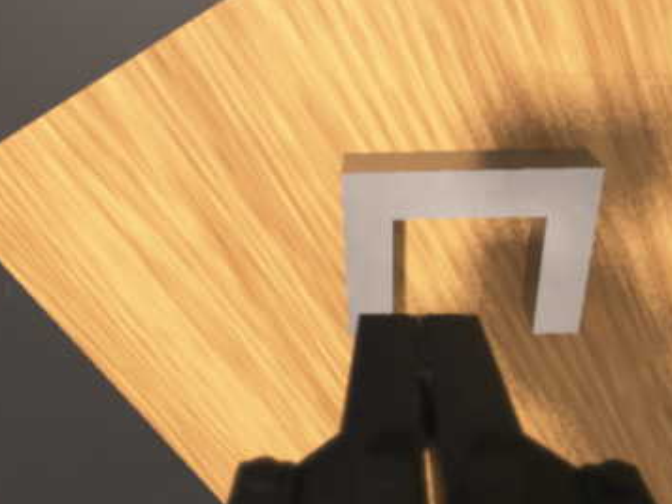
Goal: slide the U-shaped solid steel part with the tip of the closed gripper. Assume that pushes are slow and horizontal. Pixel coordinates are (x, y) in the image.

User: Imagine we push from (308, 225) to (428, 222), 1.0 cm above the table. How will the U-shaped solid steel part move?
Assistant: It slides along with almost no turn.
